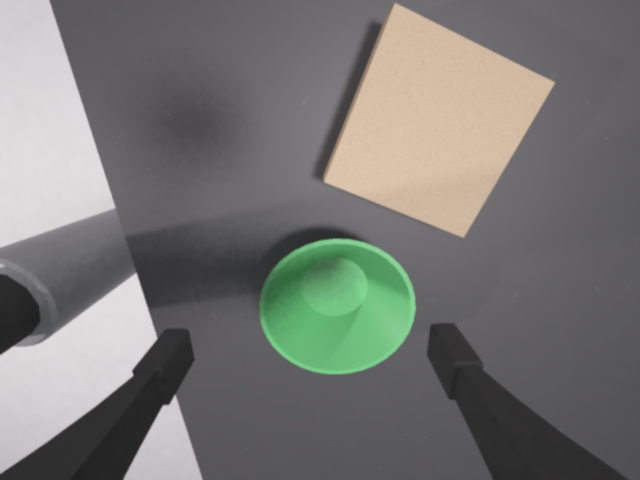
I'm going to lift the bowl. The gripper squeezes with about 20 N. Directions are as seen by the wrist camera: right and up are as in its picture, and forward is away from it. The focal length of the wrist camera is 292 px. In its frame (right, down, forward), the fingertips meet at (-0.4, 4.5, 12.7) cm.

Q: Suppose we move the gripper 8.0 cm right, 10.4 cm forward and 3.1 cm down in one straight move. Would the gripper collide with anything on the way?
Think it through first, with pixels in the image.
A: Path of the gripper's tip: (309, 342) to (415, 334)
Height above the table: 13.2 cm to 4.3 cm
Nothing is in the way.
Answer: No
